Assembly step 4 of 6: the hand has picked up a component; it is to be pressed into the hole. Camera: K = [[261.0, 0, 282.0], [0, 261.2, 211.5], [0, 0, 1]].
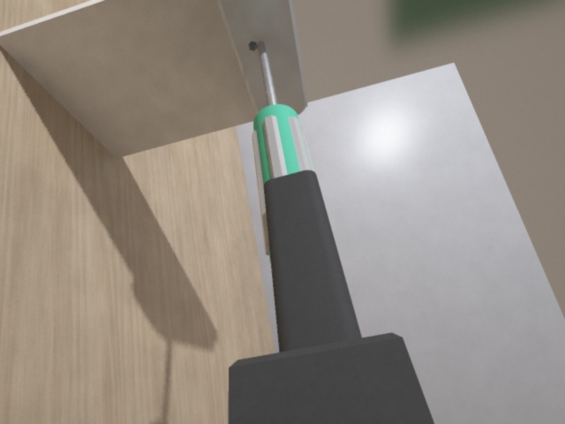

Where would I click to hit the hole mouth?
x=252, y=46

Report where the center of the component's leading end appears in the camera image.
x=261, y=44

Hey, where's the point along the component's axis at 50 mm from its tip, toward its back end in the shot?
x=272, y=104

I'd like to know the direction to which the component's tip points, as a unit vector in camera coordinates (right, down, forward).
[-0.14, -0.85, 0.51]

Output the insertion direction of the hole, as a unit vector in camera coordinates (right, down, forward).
[-0.12, -0.81, 0.57]

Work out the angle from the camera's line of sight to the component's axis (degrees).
26.8°

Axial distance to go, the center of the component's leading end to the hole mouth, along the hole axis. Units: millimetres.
0.3 mm

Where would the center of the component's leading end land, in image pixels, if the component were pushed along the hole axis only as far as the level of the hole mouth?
x=261, y=44

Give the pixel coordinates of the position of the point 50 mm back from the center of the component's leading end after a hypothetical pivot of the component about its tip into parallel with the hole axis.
x=270, y=96

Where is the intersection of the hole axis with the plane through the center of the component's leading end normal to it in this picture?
x=252, y=46

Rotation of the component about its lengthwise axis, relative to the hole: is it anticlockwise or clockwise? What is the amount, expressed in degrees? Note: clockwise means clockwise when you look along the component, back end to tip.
Can't tell exactly from this view: somewhere between 22.0° clockwise and 6.0° anticlockwise. I'd look again from closer, or from another side.

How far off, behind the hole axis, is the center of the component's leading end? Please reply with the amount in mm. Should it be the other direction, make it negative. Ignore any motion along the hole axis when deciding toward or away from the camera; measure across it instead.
-0.1

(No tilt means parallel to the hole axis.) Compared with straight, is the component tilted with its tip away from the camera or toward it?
It's tilted with its tip toward the camera.

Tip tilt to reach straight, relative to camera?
4.7° away from the camera.

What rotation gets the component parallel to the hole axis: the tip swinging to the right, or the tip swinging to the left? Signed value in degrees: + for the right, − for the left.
0.6

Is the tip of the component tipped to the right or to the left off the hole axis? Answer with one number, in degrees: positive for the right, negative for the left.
-0.6
